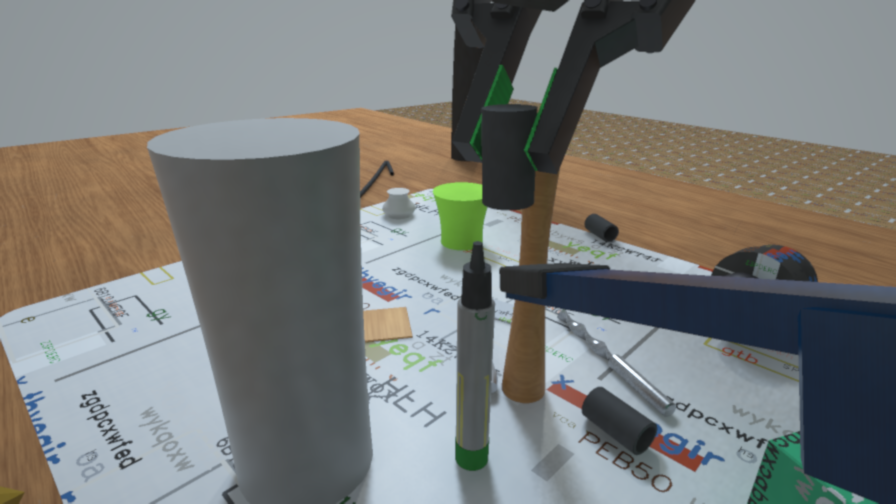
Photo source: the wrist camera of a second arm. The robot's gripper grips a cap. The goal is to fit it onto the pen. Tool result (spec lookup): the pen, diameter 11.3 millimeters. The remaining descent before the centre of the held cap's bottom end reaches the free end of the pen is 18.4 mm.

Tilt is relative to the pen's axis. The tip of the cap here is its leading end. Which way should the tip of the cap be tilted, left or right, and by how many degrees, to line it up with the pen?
Left, 2 degrees
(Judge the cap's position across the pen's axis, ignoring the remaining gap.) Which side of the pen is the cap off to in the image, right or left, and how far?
Right, 9.2 mm
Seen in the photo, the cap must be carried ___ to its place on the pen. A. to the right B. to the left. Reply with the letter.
B
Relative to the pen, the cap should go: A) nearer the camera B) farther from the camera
B
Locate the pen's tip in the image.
(478, 243)
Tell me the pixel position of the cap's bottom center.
(508, 202)
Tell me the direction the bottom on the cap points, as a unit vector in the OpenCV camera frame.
[0.03, 0.92, 0.39]
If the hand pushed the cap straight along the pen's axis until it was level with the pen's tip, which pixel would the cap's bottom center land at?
(505, 256)
